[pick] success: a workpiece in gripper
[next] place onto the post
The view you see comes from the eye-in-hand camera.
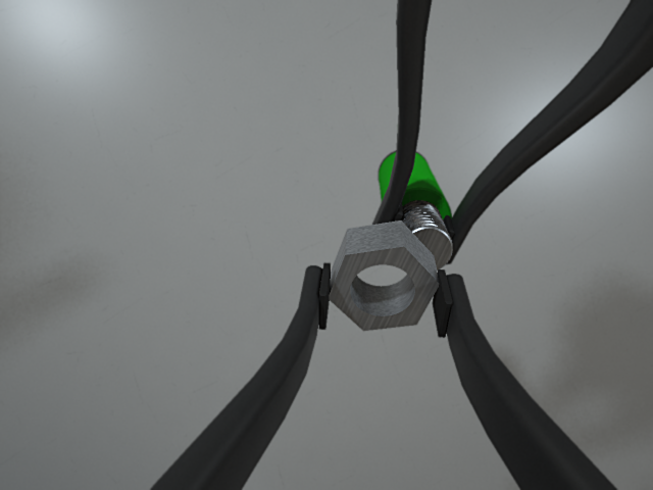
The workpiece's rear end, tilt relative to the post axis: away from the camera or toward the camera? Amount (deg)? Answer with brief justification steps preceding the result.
If it were straight, the workpiece would be seen about 26° from end-on
It's seen about 34° from end-on
Its rear end leans 34 - 26 = 8° away from the camera, so its leading end points toward the camera
So: away, 8 deg

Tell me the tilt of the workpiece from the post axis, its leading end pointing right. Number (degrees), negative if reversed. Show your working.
Leading end at (381, 262)
10 mm back along its center line: (382, 283)
If it were straight, that would be at (382, 278)
The difference has a component of 1.6 px left
At about 3.75 px/mm, that's 1.6 / 3.75 = 0.4 mm
Its rear end leans asin(0.4 / 10) = 2° that way, so its leading end points right
So: 2

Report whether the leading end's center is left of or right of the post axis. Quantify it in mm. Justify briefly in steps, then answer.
Leading end at (381, 262), post at (426, 250)
Gap along the axis ≈ 8.0 mm
Pushed straight on, it lands at (380, 250)
Its miss has a component of 45.7 px left
Scale that way ≈ 3.36 px/mm
Offset = 45.7 / 3.36 = 13.6 mm
So: left, 13.6 mm
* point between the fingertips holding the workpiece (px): (382, 282)
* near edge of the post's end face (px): (423, 229)
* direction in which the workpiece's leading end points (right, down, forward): [0.08, -0.53, 0.85]
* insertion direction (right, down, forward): [0.07, -0.41, 0.91]
